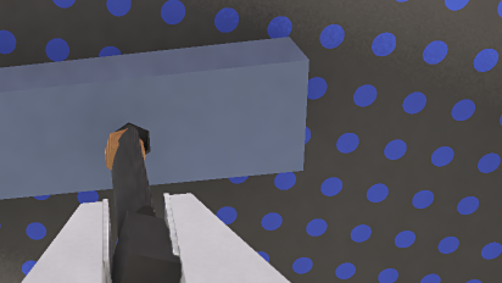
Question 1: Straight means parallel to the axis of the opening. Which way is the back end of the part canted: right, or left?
It's canted right.
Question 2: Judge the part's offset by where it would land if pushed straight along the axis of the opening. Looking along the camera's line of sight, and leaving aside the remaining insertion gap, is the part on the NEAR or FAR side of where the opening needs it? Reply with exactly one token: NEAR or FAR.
NEAR
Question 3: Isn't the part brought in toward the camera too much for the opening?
Yes
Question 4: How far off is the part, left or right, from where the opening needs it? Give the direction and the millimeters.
1.7 mm left
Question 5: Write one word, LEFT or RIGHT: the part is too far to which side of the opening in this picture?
LEFT
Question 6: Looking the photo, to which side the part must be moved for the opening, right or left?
Right
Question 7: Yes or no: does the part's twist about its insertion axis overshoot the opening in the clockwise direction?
Yes
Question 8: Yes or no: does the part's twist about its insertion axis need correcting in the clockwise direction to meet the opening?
No
